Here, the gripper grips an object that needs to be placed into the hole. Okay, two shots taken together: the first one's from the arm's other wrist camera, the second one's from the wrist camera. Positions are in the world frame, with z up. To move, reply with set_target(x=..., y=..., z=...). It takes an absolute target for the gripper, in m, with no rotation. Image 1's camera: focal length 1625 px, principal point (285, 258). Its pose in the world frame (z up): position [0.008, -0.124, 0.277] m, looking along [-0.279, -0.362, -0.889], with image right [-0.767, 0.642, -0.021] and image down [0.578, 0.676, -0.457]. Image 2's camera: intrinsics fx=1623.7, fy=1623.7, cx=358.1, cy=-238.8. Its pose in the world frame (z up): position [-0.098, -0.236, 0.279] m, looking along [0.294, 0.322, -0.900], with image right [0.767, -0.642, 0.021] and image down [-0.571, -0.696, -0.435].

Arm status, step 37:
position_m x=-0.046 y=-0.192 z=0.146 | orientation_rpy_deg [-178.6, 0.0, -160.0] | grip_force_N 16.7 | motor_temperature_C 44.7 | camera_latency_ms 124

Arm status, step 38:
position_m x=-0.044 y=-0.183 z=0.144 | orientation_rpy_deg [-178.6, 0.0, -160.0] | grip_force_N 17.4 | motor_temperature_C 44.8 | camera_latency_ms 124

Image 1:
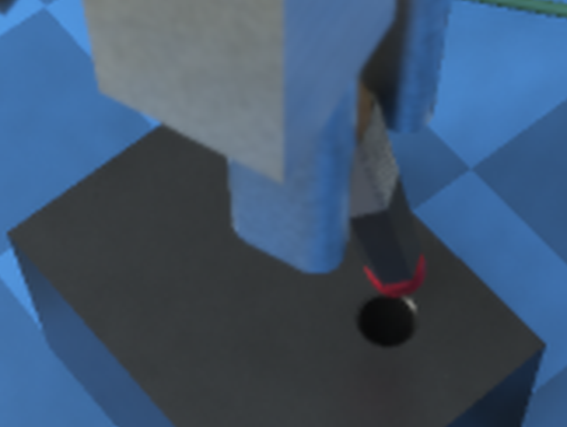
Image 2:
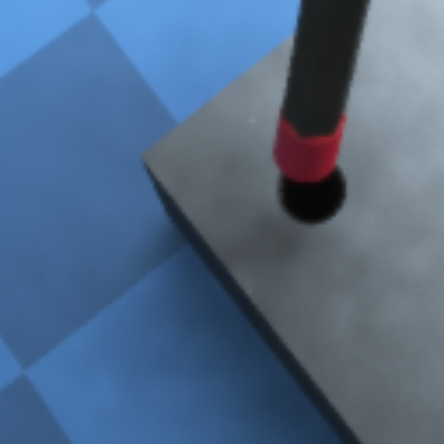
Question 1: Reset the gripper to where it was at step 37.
set_target(x=-0.046, y=-0.192, z=0.146)

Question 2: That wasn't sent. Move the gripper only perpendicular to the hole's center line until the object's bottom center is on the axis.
set_target(x=-0.044, y=-0.184, z=0.144)

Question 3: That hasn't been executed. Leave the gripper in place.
set_target(x=-0.044, y=-0.183, z=0.144)
